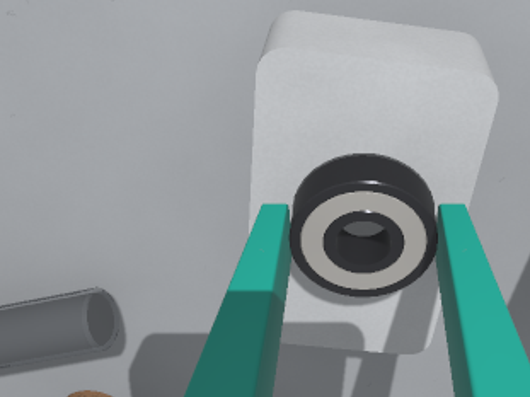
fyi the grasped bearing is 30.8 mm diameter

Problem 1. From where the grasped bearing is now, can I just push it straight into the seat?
Yes. It's lined up and straight, so guide it straight in.
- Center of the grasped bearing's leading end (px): (363, 215)
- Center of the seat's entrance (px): (363, 213)
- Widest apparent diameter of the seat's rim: 142 px
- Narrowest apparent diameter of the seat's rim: 114 px
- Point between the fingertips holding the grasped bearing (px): (363, 227)
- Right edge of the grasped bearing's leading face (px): (433, 215)
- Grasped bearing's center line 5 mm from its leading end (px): (363, 229)
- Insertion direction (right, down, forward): [0.00, -0.56, 0.83]
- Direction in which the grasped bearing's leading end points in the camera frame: [0.00, -0.56, 0.83]

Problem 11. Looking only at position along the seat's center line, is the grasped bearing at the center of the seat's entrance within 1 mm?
Yes
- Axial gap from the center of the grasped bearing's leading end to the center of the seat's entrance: 1 mm
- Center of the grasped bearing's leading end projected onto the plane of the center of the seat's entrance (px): (363, 213)
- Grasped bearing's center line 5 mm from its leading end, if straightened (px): (363, 229)
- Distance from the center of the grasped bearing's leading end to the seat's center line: 0 mm
